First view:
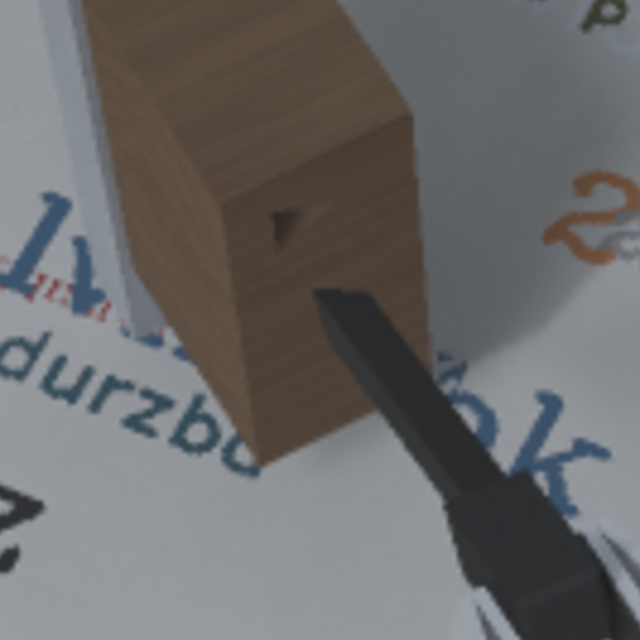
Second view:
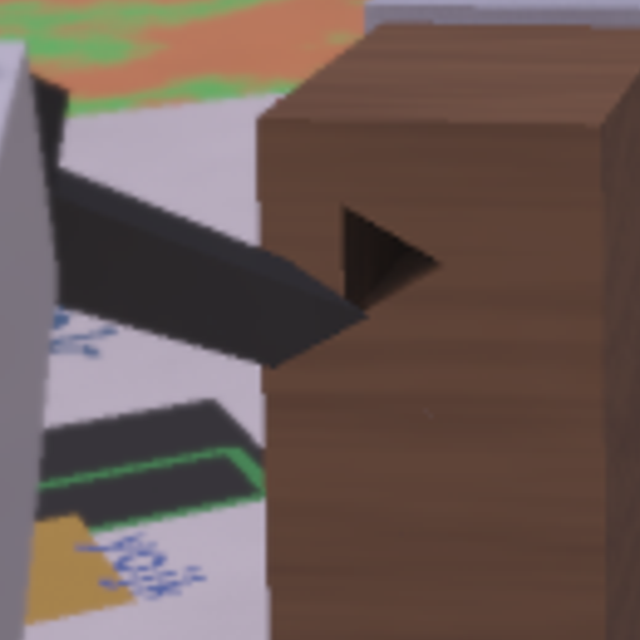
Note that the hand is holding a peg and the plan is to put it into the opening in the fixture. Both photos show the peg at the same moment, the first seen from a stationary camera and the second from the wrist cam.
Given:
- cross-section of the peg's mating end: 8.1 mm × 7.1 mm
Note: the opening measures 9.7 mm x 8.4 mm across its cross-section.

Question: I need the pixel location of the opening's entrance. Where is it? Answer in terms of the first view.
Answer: (293,224)
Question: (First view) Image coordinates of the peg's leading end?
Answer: (334,305)
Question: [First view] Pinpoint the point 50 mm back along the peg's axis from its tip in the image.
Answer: (478,500)
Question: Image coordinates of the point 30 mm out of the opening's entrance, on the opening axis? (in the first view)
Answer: (407,396)
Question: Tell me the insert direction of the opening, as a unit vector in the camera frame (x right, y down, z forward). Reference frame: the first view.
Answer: [-0.50, -0.80, 0.33]
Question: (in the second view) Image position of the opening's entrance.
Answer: (377,264)
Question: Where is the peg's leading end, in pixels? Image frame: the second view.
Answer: (311,314)
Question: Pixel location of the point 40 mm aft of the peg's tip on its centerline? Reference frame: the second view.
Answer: (80,232)
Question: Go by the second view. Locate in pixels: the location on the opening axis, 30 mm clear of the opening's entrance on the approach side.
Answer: (261,393)
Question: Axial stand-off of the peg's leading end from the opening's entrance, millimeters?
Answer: 13.5 mm
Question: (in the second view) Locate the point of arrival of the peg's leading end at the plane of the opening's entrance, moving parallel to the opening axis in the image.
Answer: (360,261)
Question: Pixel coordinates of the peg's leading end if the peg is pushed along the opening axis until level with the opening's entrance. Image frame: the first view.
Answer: (284,227)
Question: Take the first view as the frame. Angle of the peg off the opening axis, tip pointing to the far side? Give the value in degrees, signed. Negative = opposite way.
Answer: 25
